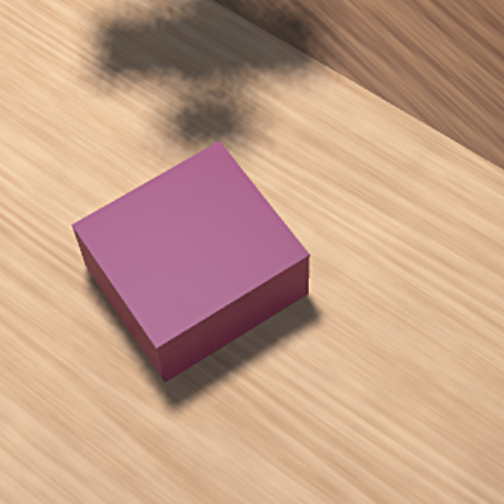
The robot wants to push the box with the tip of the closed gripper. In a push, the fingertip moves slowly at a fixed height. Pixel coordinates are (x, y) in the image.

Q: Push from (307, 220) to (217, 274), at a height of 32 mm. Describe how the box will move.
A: It slides, and turns clockwise by about 20° (seen from above).

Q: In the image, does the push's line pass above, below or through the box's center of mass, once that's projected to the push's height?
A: Below it
